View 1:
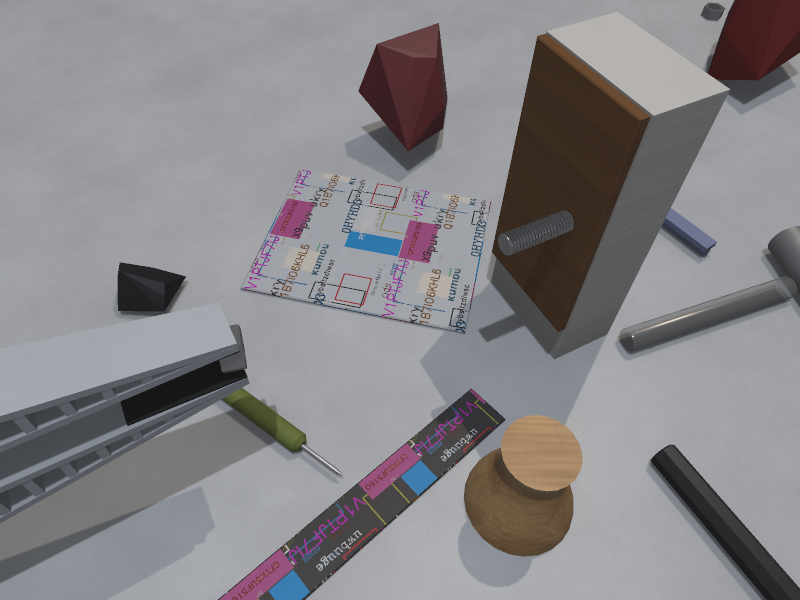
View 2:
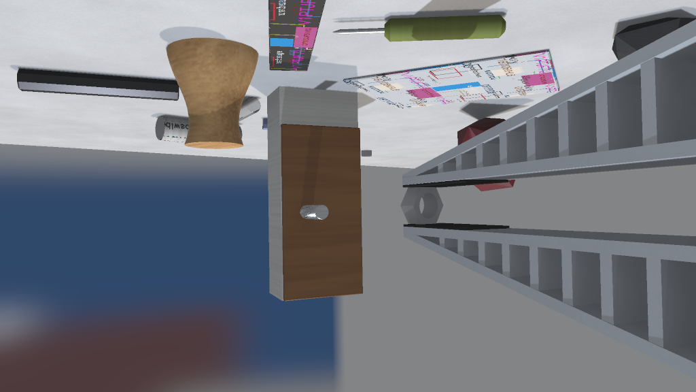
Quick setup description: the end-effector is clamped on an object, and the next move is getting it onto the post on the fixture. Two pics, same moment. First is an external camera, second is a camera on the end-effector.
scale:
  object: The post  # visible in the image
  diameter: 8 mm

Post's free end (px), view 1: [504, 245]
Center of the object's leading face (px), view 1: [243, 346]
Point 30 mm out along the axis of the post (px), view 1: [426, 275]
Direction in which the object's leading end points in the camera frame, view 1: [0.97, -0.17, 0.20]
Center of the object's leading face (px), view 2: [415, 205]
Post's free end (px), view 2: [322, 212]
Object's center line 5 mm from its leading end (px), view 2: [425, 205]
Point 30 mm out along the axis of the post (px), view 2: [344, 212]
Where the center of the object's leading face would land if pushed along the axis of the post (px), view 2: [325, 206]
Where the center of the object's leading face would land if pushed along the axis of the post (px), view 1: [499, 246]
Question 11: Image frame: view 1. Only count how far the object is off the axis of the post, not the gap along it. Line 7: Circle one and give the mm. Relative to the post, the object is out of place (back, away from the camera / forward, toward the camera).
Back, away from the camera, 3 mm
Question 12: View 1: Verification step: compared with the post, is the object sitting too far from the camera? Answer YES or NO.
YES
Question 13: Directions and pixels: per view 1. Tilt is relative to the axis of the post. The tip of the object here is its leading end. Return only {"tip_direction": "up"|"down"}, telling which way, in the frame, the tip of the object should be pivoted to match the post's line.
{"tip_direction": "up"}
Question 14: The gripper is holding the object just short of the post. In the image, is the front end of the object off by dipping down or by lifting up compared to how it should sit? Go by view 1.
down
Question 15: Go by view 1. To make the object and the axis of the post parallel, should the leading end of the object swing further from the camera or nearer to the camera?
Further
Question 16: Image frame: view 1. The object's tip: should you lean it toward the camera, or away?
away
